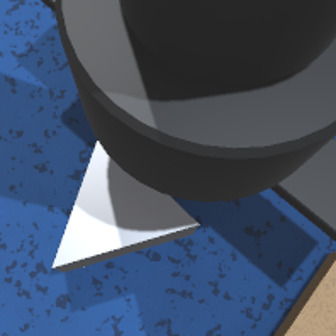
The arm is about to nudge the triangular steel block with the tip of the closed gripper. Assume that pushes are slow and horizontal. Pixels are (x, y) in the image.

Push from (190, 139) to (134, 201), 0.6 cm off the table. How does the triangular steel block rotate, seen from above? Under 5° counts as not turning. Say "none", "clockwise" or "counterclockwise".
none
